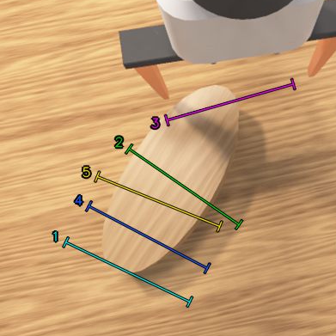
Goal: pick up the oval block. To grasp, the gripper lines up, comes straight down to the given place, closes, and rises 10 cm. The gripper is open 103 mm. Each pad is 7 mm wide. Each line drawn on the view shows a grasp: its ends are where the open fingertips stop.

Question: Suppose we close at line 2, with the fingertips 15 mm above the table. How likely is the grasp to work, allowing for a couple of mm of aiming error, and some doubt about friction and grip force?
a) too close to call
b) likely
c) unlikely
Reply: b
